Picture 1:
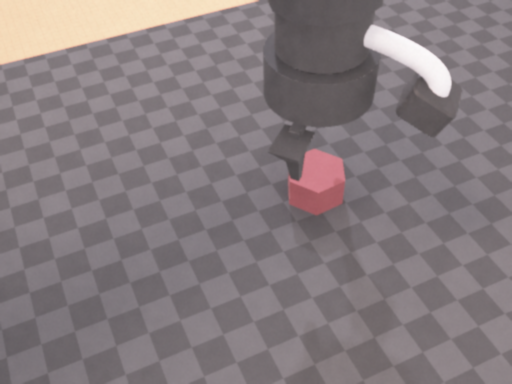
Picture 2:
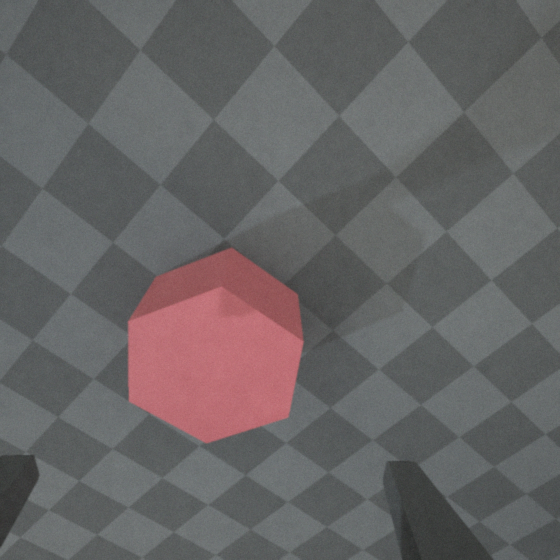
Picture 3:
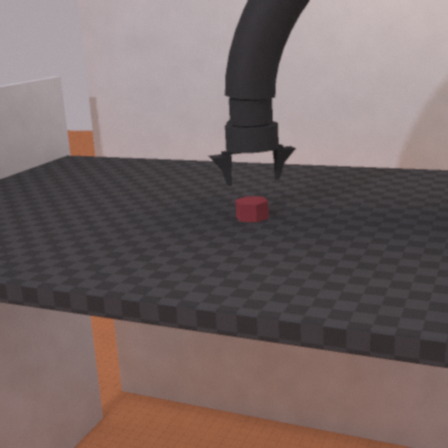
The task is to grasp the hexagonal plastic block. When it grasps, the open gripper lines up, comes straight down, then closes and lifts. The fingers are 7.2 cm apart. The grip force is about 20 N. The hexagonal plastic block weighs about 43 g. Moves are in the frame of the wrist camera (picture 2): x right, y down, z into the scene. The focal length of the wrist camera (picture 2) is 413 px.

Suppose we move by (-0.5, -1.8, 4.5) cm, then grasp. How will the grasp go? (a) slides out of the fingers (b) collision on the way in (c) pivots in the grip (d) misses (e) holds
e
